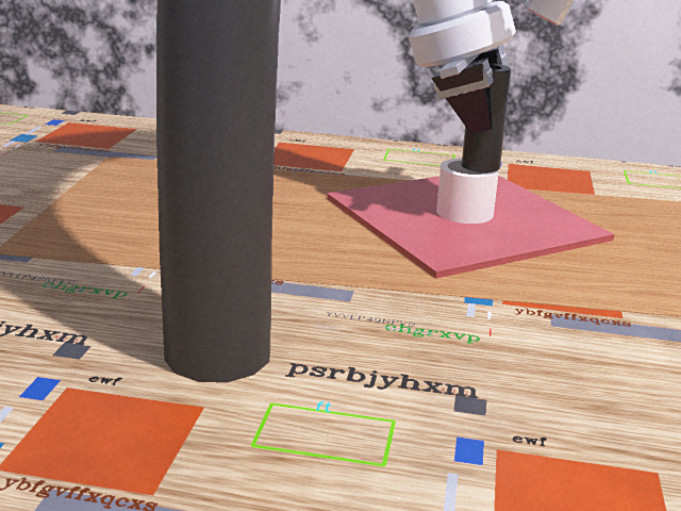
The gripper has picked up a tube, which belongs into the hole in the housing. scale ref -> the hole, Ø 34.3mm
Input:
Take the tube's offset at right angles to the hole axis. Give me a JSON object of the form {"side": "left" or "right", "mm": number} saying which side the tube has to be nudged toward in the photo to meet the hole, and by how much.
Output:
{"side": "left", "mm": 8.4}
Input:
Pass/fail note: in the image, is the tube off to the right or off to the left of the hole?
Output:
Off to the right
